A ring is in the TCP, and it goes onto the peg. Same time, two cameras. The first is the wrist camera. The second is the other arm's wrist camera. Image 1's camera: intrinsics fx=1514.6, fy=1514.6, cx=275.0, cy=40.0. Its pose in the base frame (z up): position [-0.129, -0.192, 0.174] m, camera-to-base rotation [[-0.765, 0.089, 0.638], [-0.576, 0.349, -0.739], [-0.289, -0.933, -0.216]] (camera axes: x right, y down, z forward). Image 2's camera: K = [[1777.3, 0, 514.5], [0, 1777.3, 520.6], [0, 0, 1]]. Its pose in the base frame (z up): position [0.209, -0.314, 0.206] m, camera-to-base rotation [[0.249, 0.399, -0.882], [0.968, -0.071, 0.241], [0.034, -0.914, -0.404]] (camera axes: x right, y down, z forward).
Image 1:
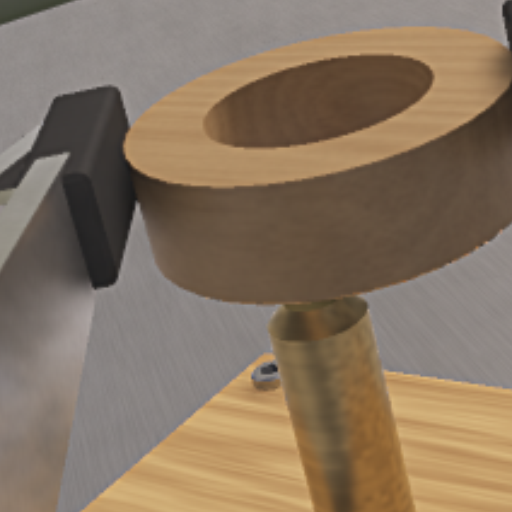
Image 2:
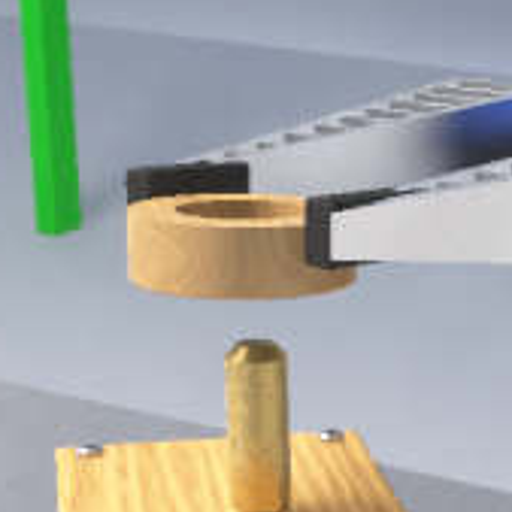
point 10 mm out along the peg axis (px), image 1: (287, 194)
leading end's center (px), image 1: (343, 208)
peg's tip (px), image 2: (255, 342)

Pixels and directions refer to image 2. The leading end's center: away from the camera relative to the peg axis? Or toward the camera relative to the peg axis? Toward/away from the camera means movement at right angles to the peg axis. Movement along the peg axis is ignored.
away

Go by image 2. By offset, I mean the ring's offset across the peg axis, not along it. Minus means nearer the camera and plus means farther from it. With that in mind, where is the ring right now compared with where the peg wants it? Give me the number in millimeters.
+5 mm
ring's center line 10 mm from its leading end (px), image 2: (242, 211)

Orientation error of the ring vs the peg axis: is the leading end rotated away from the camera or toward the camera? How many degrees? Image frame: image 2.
toward, 1°
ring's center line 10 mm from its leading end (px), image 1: (318, 101)

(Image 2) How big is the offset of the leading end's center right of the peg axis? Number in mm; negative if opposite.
-1

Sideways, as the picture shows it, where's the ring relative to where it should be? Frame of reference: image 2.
Too far left
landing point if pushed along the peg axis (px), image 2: (246, 335)
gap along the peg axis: 9 mm
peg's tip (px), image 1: (312, 296)
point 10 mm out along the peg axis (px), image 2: (253, 276)
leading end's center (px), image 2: (244, 278)
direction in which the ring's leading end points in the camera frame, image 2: [-0.03, 0.95, 0.31]
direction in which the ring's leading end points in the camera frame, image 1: [0.22, 0.93, 0.29]
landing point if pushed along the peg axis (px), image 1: (364, 297)

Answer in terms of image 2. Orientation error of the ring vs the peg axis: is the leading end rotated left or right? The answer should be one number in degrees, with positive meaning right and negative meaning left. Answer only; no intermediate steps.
-1

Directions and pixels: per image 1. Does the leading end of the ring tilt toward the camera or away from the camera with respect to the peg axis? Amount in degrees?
away, 1°
